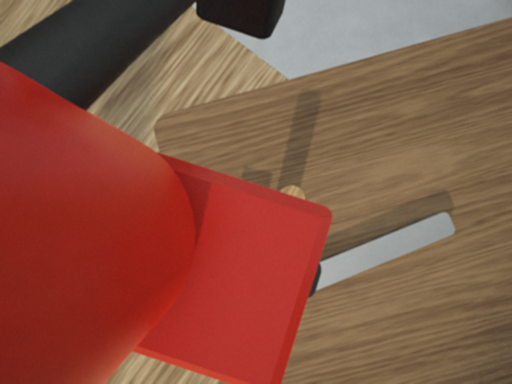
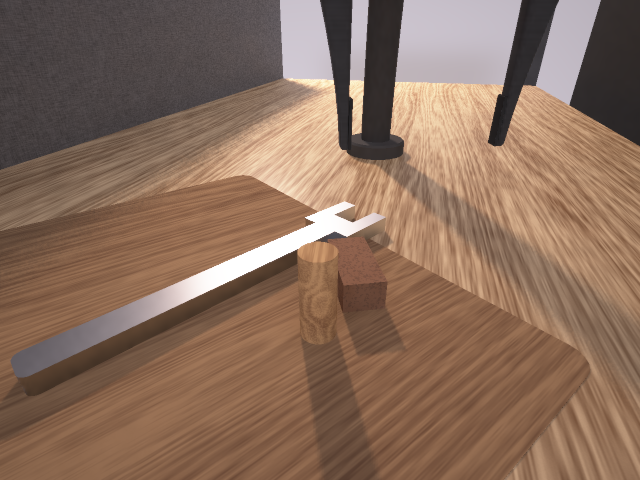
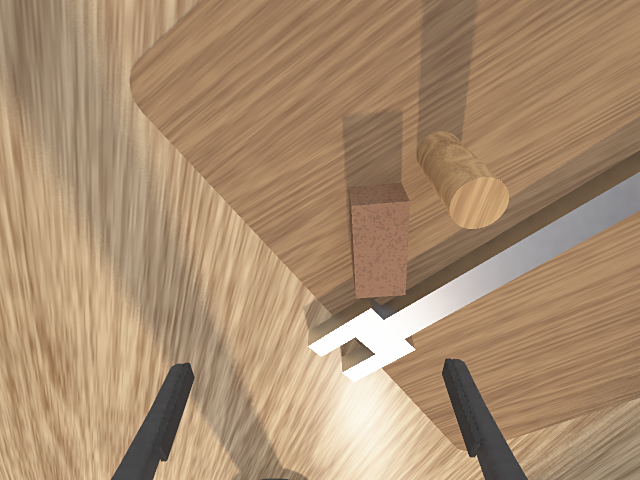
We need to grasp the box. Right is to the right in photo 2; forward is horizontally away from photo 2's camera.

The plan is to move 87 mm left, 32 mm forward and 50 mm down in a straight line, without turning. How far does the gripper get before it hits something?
All the way
